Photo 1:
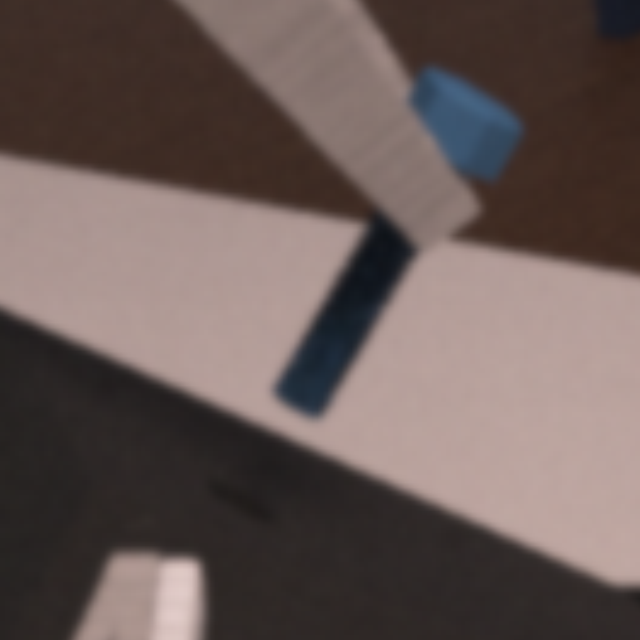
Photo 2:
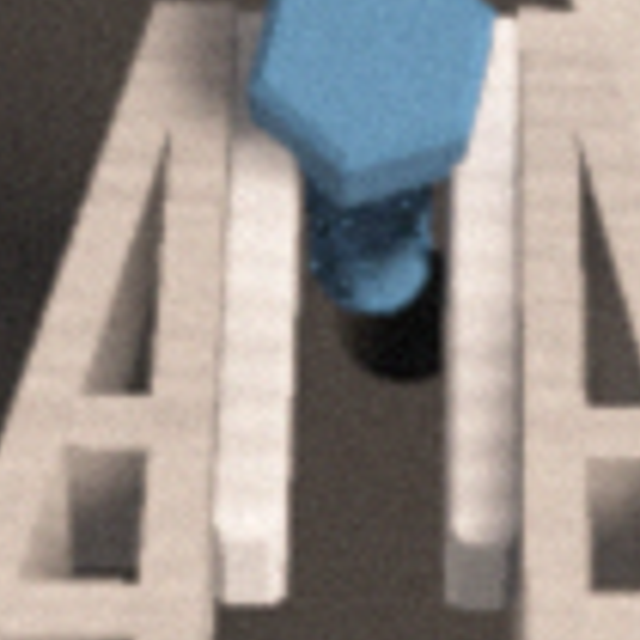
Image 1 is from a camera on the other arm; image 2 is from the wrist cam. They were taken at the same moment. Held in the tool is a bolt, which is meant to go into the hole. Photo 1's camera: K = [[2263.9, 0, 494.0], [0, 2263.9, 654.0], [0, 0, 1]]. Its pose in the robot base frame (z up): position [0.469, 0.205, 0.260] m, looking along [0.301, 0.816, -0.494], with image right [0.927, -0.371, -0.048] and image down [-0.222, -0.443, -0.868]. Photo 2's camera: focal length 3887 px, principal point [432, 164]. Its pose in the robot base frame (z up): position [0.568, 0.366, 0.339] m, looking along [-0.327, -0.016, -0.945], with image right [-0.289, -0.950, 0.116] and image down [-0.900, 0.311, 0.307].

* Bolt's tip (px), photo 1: [296, 404]
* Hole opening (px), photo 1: [240, 501]
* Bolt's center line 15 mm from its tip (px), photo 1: [389, 243]
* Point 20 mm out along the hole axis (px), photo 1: [361, 284]
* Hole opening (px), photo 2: [407, 313]
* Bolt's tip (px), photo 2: [368, 256]
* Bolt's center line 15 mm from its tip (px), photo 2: [370, 154]
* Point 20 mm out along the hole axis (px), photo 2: [365, 190]
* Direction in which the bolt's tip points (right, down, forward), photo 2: [-0.02, 0.28, 0.96]
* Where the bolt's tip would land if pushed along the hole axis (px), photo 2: [386, 308]
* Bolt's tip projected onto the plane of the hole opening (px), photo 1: [243, 500]
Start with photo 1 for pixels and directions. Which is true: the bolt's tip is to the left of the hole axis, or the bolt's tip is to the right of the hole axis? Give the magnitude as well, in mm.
0.1 mm right
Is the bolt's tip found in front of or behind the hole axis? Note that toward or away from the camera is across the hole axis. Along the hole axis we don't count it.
Behind
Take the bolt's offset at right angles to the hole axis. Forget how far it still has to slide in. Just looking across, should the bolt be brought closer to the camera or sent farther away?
closer
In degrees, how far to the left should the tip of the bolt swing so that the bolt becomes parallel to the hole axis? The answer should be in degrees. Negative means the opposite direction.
-1
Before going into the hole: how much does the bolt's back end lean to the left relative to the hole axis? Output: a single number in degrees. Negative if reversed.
-1
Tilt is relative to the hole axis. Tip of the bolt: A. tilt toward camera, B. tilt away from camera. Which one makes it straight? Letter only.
A
